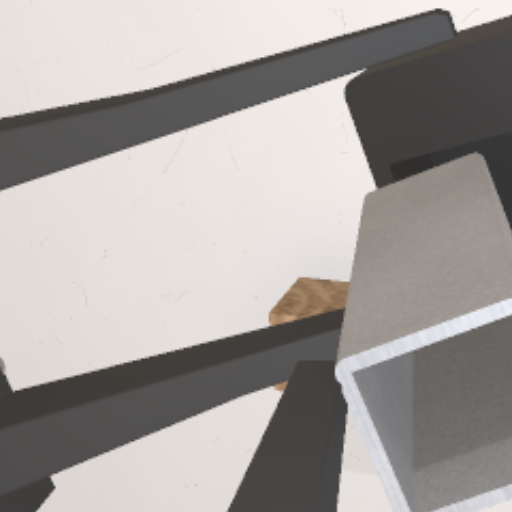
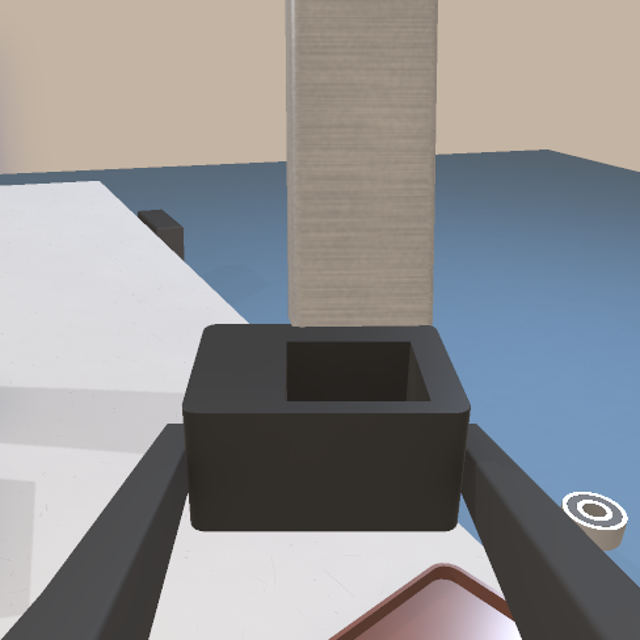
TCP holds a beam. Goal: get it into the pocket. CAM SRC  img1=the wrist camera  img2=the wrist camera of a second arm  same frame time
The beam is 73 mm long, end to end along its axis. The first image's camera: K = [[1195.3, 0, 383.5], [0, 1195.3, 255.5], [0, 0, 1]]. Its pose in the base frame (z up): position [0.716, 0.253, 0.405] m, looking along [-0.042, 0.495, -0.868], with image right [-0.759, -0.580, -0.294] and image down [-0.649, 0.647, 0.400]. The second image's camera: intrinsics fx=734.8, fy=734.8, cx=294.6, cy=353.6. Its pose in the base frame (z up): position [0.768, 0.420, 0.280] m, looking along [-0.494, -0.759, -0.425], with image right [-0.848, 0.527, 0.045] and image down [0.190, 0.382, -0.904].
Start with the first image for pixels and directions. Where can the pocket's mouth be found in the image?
[469, 209]
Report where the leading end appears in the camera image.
[443, 231]
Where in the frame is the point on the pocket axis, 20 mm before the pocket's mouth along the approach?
[436, 253]
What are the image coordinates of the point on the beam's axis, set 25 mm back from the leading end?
[447, 276]
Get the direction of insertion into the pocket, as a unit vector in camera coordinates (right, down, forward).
[0.31, -0.36, 0.88]
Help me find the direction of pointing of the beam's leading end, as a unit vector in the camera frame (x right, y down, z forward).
[0.02, -0.27, 0.96]
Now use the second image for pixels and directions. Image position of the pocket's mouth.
[352, 369]
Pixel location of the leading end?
[355, 320]
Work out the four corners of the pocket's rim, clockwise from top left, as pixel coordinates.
[286, 341], [410, 341], [431, 401], [285, 401]
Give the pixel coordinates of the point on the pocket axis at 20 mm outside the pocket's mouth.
[357, 249]
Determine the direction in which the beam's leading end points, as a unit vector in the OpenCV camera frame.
[0.01, 0.99, 0.13]
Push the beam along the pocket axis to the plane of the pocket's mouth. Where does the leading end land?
[353, 374]
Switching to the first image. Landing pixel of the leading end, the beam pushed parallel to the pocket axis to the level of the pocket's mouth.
[458, 211]
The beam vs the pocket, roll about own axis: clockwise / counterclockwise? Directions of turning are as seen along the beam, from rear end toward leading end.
counterclockwise
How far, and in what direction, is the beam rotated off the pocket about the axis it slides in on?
2.6 degrees counterclockwise
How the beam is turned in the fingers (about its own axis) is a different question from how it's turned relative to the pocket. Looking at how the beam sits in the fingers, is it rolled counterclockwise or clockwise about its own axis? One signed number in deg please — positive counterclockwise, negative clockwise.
20.8
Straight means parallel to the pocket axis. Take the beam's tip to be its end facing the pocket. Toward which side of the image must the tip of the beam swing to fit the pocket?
Right
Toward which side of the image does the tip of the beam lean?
Left
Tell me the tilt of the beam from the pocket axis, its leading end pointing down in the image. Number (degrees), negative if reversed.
6.4
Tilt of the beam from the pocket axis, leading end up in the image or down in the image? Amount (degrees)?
6.4° down
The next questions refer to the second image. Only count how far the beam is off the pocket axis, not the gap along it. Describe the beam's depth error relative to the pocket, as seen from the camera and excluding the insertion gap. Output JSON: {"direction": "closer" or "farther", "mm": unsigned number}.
{"direction": "closer", "mm": 1.9}
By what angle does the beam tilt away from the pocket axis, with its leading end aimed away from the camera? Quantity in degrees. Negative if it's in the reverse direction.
-17.6
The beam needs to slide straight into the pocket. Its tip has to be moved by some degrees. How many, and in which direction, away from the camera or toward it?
17.6 degrees, away from the camera.
